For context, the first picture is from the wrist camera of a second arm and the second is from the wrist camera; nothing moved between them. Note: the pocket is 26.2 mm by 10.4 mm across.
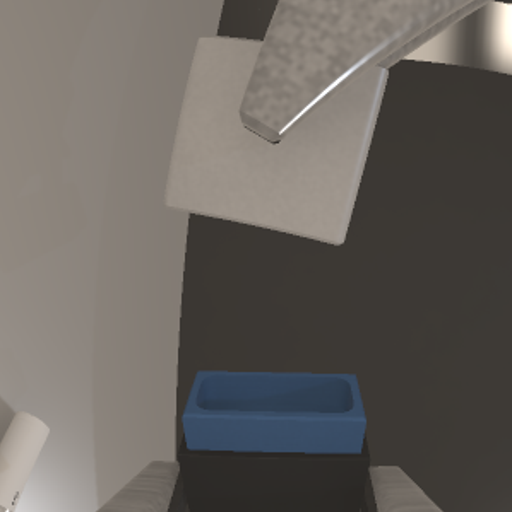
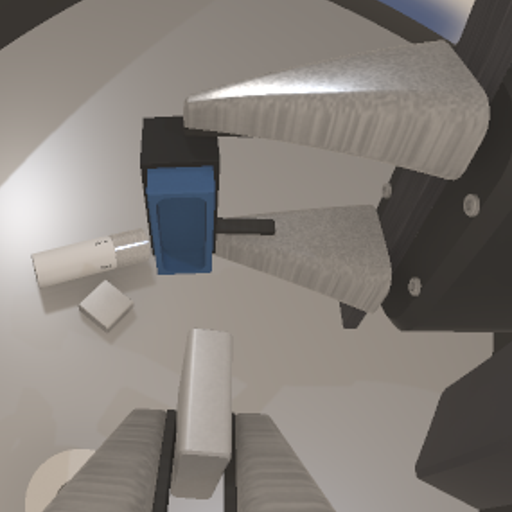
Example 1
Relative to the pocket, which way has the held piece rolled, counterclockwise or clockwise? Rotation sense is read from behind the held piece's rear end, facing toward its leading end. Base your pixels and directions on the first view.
clockwise
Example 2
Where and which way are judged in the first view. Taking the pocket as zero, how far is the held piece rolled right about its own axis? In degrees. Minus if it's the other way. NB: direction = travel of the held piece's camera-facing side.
-7
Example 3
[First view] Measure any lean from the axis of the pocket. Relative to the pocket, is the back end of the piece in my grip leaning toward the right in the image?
Yes
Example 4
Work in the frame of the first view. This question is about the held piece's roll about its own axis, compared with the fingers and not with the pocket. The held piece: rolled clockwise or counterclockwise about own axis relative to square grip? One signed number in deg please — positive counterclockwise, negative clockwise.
-7
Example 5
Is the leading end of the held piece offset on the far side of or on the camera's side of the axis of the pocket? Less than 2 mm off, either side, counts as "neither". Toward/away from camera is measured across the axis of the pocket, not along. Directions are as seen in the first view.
camera's side
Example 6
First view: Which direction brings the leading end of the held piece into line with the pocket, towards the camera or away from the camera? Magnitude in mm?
away, 3 mm
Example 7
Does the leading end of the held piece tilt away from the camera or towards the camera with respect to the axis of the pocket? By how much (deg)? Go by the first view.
towards, 5°
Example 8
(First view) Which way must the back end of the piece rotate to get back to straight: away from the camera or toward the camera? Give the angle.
Toward the camera, 5°
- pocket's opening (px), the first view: [275, 392]
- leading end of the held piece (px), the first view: [254, 221]
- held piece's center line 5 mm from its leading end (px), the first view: [262, 185]
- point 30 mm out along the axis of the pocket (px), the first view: [276, 213]
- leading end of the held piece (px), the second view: [202, 365]
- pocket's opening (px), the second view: [182, 238]
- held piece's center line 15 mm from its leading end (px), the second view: [199, 435]
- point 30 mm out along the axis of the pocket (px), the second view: [187, 363]
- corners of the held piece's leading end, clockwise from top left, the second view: [191, 327], [230, 332], [212, 395], [180, 392]
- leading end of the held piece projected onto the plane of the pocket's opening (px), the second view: [196, 245]
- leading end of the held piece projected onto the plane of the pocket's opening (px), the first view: [257, 402]
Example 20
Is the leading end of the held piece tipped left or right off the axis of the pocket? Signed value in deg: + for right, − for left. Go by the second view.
6
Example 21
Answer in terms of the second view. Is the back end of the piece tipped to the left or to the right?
left
